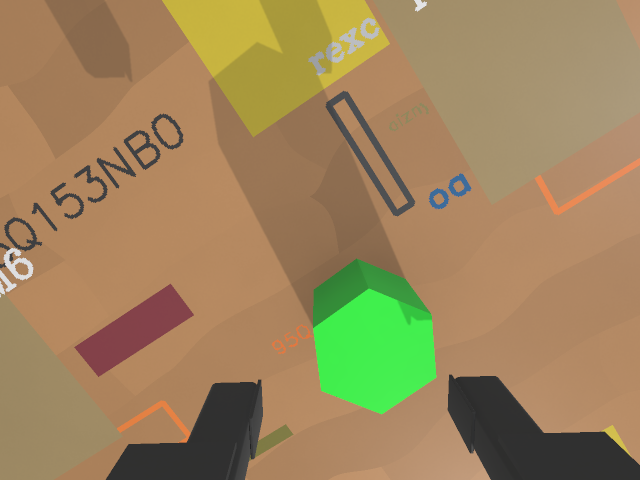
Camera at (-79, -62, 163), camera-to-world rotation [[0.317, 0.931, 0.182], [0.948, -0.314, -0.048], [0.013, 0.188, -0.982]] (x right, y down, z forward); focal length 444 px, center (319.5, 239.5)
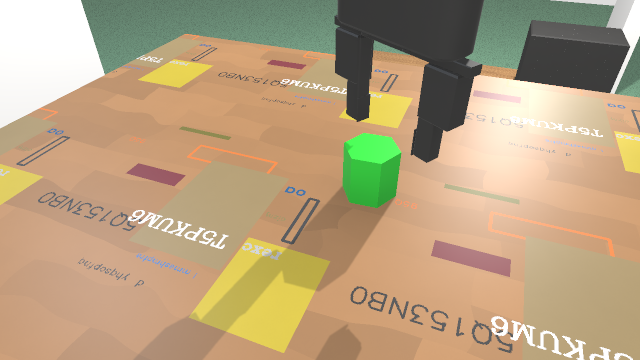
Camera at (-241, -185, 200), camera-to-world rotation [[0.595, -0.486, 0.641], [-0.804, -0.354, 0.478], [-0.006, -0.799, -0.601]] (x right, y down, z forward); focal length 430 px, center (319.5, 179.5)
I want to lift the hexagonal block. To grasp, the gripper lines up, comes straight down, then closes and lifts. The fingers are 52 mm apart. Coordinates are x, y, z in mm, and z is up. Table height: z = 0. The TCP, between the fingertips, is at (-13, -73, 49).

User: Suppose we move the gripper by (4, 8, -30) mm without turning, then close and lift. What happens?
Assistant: It's held firmly, and lifts cleanly.

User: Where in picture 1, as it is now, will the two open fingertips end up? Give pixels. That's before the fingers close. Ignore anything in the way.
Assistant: (298, 354) and (448, 351)

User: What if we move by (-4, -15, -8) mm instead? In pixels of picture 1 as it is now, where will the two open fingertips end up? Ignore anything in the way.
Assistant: (214, 386) and (389, 381)

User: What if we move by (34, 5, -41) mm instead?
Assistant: (316, 413) and (452, 409)
